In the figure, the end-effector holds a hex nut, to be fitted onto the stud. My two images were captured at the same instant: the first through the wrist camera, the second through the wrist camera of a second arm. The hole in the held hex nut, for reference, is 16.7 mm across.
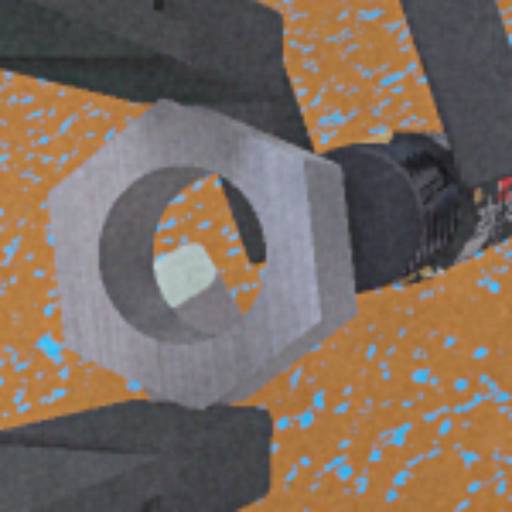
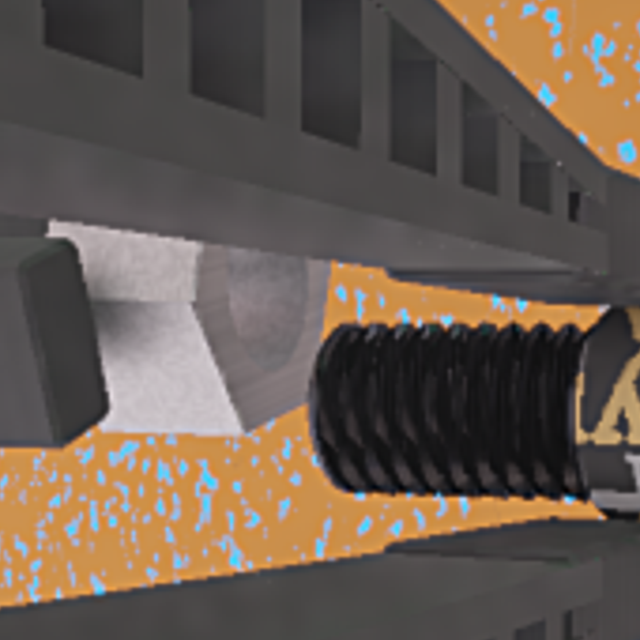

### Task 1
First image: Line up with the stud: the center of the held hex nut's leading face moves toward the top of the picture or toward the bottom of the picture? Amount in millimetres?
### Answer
0.4 mm up

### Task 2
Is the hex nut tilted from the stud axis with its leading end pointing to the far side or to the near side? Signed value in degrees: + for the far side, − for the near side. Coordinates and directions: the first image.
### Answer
-1

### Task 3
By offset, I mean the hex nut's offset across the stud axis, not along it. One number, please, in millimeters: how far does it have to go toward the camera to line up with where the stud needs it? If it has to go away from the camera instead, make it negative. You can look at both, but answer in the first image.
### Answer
+11.5 mm

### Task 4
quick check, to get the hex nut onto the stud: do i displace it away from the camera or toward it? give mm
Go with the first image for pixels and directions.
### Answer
toward the camera, 11.5 mm

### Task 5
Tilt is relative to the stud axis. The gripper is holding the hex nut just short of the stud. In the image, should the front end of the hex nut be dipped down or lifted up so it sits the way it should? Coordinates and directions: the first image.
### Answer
up

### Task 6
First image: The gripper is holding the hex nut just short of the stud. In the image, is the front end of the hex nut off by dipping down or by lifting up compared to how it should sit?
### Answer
down
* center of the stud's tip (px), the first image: (351, 220)
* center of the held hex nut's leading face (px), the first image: (229, 255)
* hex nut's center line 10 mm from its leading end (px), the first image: (194, 255)
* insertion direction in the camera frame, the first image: [0.24, -0.14, 0.96]
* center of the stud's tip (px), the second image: (346, 408)
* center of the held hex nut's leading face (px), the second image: (270, 277)
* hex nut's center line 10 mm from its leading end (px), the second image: (164, 276)
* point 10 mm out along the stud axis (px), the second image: (245, 406)
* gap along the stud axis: 7.1 mm
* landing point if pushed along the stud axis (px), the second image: (343, 278)
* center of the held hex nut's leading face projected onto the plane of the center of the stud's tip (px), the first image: (249, 250)

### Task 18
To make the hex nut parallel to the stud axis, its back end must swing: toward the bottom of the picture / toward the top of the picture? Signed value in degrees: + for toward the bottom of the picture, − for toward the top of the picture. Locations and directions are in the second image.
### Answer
0
